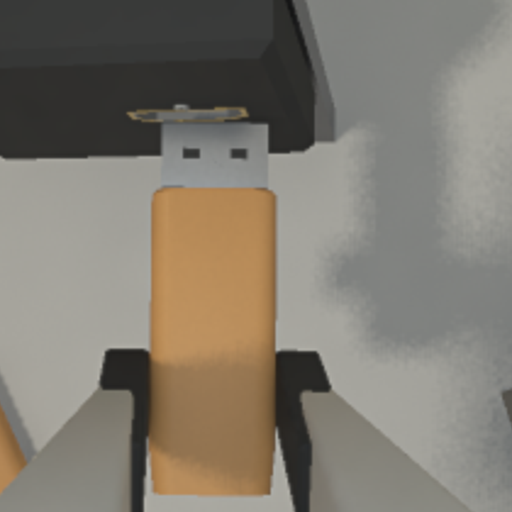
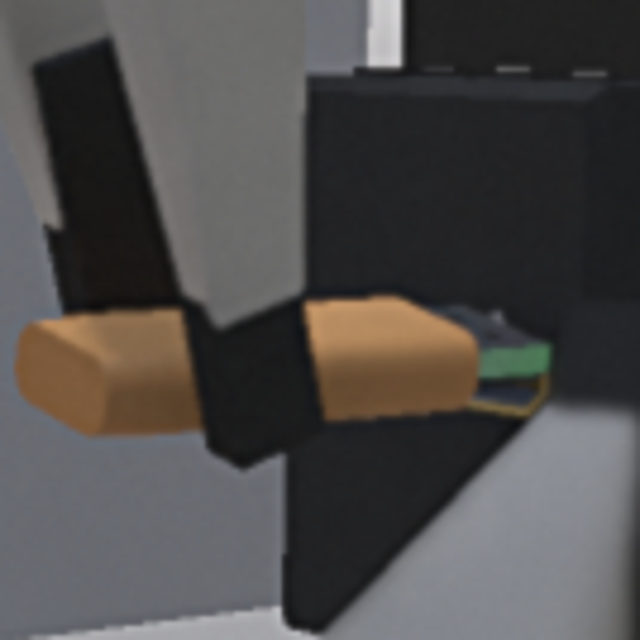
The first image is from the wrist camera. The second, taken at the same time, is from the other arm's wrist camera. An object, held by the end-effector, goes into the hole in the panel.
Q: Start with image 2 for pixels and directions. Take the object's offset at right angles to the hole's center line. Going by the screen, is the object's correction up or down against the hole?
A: The correction is down on the screen.
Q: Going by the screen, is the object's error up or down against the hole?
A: The error is up on the screen.
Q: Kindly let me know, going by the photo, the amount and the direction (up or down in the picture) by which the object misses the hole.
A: Up, 3 mm
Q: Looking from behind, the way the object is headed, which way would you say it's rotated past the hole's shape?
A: Clockwise.
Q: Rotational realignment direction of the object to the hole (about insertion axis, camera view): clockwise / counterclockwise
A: counterclockwise
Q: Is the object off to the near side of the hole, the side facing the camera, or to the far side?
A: near
